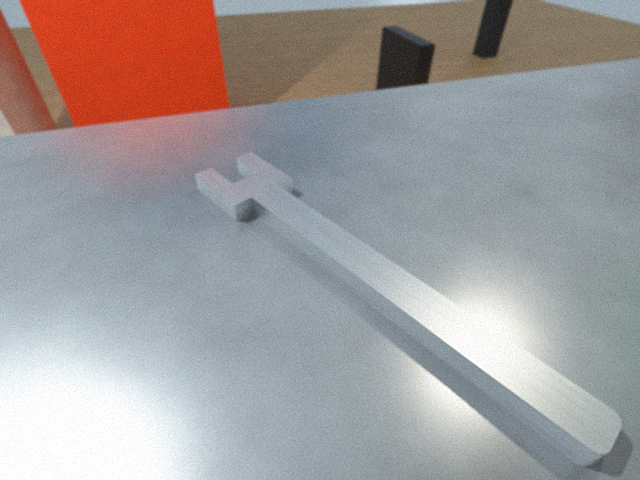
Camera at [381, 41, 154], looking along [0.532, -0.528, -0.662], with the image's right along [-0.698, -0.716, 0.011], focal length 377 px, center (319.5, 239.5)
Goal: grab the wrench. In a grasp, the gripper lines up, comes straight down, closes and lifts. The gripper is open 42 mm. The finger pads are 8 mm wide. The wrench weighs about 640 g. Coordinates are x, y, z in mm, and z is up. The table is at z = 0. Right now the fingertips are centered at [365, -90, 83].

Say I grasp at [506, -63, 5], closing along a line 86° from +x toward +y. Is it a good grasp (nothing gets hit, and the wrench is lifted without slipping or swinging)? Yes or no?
No
